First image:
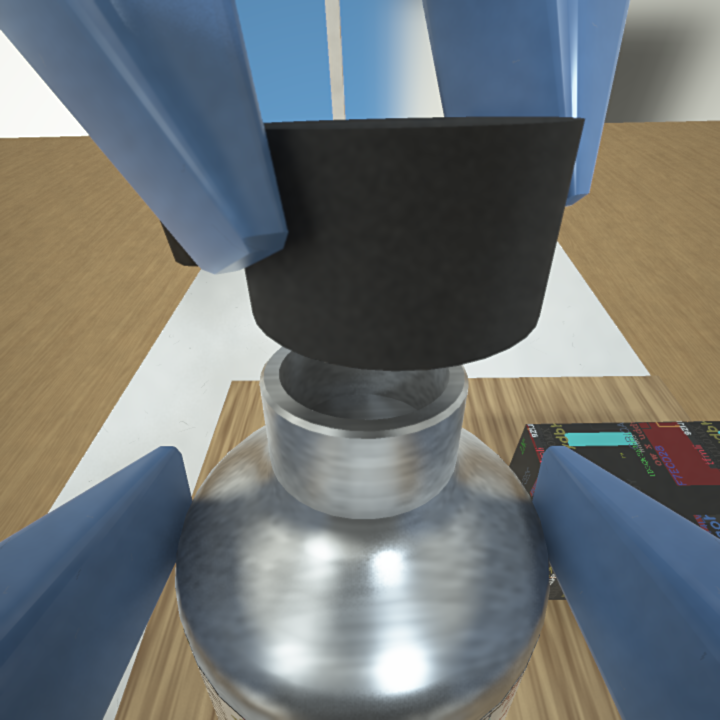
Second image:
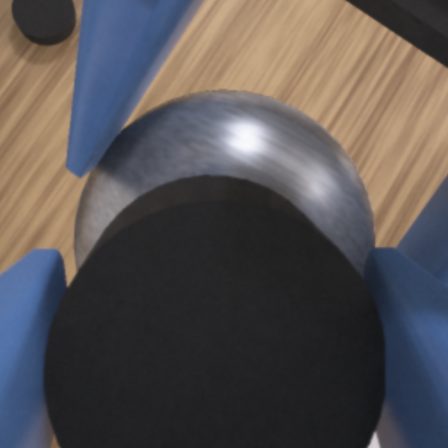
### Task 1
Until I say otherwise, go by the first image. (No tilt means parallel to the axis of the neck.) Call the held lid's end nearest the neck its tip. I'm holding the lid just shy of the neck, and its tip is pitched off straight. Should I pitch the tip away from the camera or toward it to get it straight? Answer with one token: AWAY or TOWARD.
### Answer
TOWARD
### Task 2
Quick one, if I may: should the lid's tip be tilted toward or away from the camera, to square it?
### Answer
Toward
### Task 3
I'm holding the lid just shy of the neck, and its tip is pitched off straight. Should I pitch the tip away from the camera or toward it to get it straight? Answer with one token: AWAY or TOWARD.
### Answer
TOWARD
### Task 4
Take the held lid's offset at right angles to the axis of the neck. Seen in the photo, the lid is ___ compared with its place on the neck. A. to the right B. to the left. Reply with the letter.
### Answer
A
